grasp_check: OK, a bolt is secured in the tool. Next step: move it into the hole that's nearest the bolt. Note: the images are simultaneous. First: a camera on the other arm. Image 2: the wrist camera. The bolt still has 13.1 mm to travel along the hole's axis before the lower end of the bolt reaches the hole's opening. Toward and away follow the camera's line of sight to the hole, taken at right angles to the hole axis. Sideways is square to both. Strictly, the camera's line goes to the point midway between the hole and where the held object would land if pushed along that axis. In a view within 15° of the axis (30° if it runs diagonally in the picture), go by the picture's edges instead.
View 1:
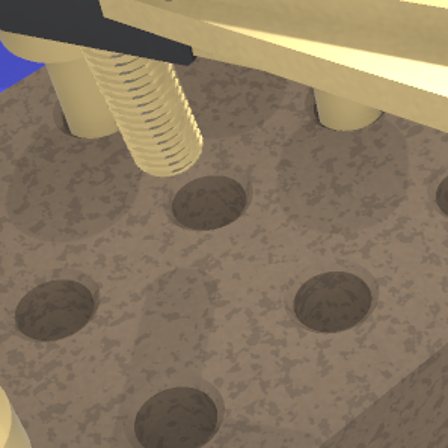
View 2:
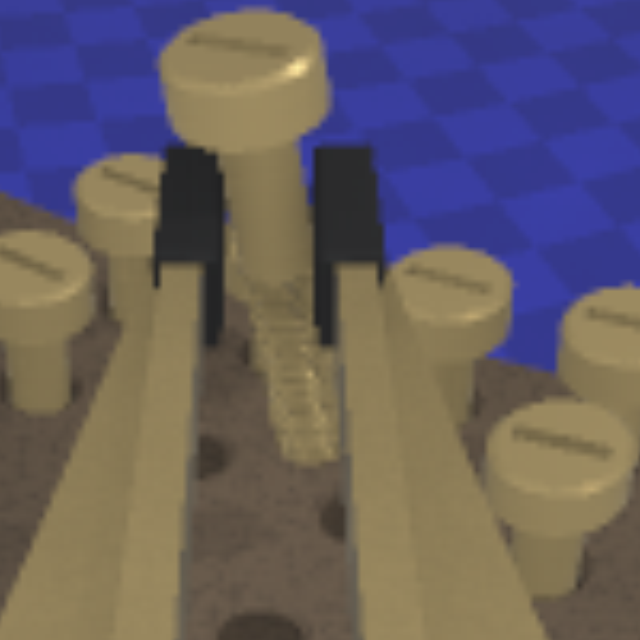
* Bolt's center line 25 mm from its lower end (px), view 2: (283, 283)
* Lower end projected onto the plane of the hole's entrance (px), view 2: (313, 514)
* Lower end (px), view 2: (314, 442)
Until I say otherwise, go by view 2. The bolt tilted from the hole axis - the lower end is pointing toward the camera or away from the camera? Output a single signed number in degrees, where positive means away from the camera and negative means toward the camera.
1
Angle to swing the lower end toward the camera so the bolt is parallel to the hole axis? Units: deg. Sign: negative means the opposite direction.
1
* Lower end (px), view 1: (168, 149)
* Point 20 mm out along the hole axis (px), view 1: (170, 70)
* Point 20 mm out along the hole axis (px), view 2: (364, 397)
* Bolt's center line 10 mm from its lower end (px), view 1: (143, 91)
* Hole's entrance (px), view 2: (358, 512)
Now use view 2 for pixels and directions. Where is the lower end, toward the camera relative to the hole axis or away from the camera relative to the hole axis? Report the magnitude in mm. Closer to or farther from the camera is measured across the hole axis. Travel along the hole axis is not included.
0.6 mm toward
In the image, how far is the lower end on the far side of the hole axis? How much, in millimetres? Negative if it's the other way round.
-0.6
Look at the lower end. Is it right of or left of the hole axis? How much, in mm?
5.0 mm left
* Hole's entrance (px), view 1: (207, 197)
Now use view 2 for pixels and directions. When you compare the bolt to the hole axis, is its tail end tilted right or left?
Left
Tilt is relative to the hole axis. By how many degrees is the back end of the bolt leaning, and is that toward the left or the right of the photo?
8°, toward the left.
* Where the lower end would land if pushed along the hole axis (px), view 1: (193, 228)
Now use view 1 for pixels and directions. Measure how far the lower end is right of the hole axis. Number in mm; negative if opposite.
-2.6
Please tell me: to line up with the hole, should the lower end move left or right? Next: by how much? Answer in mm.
2.6 mm right
